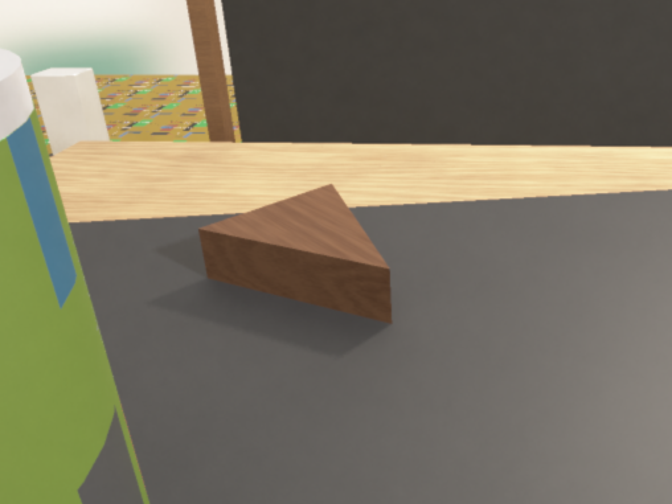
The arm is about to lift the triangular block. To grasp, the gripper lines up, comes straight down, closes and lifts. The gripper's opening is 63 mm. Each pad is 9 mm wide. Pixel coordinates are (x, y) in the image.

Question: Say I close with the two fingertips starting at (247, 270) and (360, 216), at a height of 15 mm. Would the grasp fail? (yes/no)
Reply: no
